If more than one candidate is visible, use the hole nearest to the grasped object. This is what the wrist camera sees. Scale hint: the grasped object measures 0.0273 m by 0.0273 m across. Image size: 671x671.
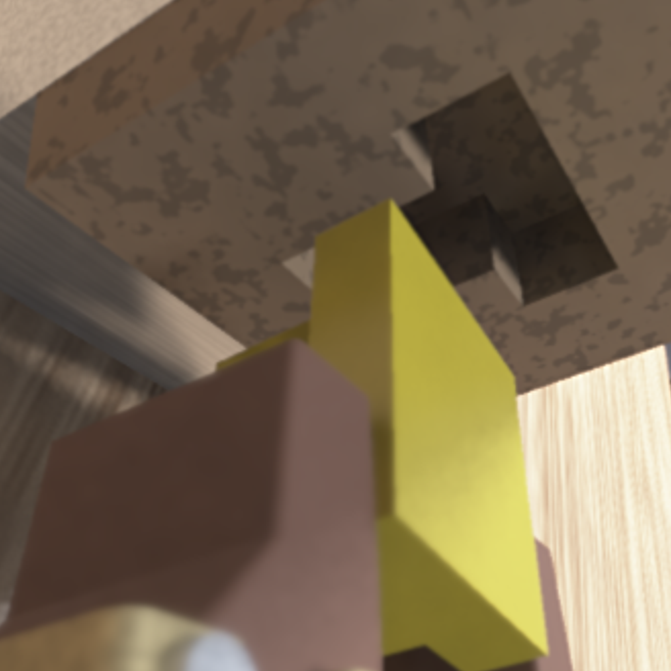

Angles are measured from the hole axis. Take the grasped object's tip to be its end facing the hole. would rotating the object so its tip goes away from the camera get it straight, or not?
no
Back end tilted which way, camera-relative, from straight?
Toward the camera.
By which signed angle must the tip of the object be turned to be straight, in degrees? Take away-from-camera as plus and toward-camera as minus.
-10°
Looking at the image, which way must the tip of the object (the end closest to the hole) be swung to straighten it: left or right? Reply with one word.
left
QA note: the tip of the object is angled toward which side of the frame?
Right
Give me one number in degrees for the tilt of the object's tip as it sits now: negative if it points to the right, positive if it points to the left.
-3°
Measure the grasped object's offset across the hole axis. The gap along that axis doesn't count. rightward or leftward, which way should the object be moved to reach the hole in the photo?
rightward
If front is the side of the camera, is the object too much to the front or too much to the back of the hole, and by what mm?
Too much to the back, 3.8 mm.
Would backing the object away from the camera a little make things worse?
Yes
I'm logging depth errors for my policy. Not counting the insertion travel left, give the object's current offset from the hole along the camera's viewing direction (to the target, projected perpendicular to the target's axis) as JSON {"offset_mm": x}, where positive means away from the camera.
{"offset_mm": 3.8}
